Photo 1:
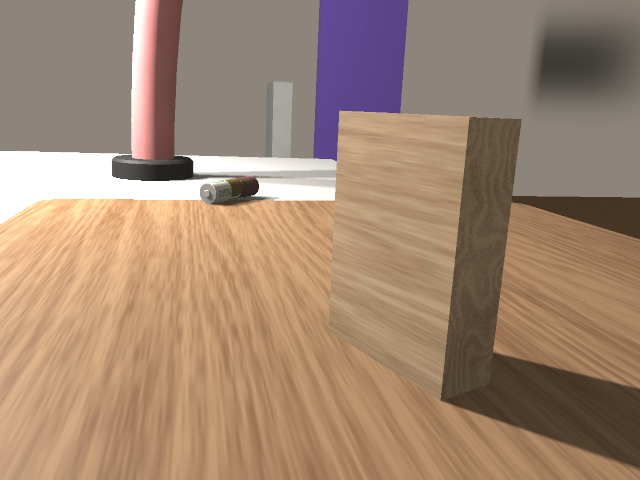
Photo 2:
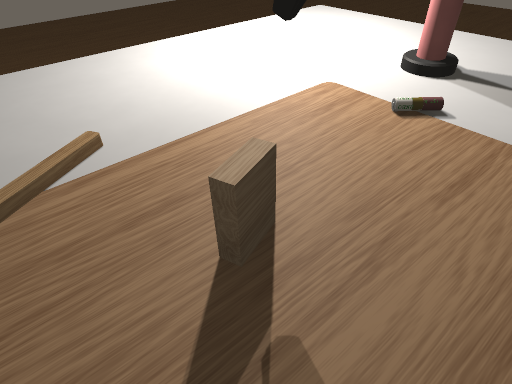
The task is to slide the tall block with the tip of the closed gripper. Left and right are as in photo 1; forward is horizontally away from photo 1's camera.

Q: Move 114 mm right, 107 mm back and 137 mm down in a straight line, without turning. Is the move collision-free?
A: No.
